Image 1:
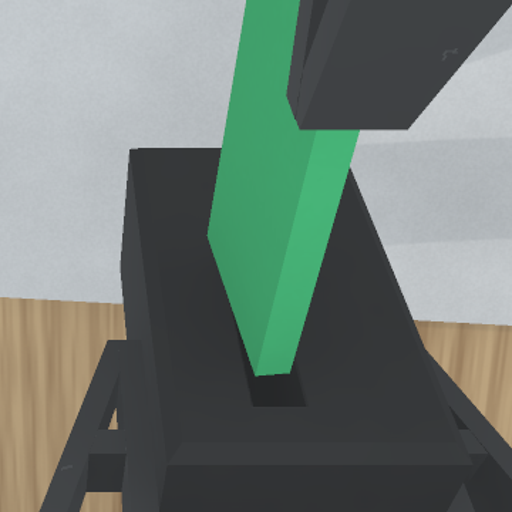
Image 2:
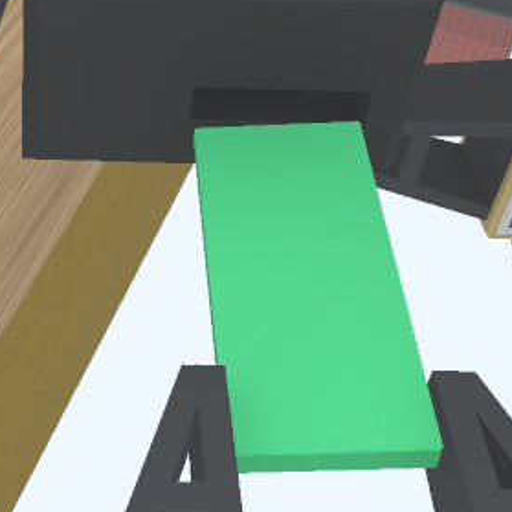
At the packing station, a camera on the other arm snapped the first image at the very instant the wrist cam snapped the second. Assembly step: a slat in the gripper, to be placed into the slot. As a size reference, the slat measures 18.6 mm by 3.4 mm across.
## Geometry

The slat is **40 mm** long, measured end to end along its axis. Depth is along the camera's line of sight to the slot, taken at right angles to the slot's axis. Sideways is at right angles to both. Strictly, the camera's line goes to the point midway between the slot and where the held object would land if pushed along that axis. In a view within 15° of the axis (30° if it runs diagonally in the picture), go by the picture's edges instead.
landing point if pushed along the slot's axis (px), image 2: (272, 118)

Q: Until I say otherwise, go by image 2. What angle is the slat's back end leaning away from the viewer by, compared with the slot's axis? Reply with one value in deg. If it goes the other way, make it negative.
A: 0
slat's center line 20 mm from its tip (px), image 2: (300, 275)
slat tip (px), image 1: (244, 300)
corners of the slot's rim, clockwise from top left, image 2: (194, 88), (372, 93), (363, 125), (189, 120)

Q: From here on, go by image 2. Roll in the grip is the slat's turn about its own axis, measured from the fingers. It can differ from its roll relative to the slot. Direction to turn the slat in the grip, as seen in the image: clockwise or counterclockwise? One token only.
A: clockwise

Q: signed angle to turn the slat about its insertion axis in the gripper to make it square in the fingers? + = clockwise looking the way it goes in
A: +6°

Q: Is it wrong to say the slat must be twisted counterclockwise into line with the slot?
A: Yes

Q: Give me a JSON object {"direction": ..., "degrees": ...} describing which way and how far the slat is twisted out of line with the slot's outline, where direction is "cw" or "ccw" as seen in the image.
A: {"direction": "ccw", "degrees": 6}
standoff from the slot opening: 3 mm
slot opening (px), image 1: (259, 321)
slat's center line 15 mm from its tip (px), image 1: (268, 194)
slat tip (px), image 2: (275, 134)

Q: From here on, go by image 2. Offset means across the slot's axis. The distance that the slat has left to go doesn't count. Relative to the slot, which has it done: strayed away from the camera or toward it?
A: away
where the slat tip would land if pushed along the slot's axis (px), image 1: (241, 316)
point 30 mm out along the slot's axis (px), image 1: (314, 90)
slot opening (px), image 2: (280, 107)
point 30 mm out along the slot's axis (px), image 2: (320, 326)
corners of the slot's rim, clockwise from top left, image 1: (220, 250), (264, 250), (306, 405), (253, 405)

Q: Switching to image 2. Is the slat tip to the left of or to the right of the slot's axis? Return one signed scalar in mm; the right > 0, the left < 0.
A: -1

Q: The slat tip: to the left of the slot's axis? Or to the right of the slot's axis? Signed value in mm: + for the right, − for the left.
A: -1
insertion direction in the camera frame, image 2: [0.00, -0.66, 0.75]
